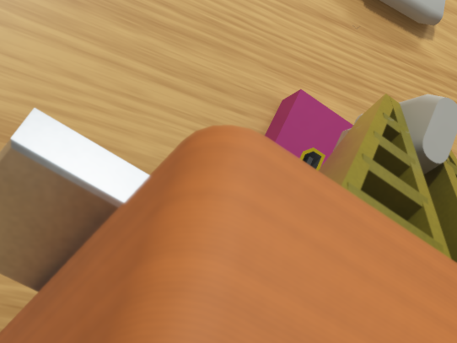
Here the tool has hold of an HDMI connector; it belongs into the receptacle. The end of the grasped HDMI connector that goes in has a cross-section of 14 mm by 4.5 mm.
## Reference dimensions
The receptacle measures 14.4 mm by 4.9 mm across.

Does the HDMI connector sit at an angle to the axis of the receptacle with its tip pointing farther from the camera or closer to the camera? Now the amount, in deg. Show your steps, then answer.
If it were straight, the HDMI connector would be seen about 35° from end-on
It's seen about 32° from end-on
Its tail end leans 35 - 32 = 3° closer to the camera, so its tip points farther from the camera
Answer: farther, 3°
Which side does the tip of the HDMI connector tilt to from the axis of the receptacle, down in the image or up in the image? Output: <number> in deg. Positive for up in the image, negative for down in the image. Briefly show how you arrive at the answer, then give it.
Tip at (340, 152)
30 mm back along its center line: (412, 136)
If it were straight, that would be at (414, 122)
The difference has a component of 12.1 px down in the image
At about 4.63 px/mm, that's 12.1 / 4.63 = 2.6 mm
Its tail end leans asin(2.6 / 30) = 5° that way, so its tip points up in the image
Answer: 5
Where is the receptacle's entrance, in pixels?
(305, 174)
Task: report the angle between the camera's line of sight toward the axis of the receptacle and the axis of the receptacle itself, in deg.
31°
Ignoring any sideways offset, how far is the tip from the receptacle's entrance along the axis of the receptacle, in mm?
19.1 mm
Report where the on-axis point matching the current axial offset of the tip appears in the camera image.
(342, 159)
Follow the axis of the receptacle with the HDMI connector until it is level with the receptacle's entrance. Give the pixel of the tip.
(303, 167)
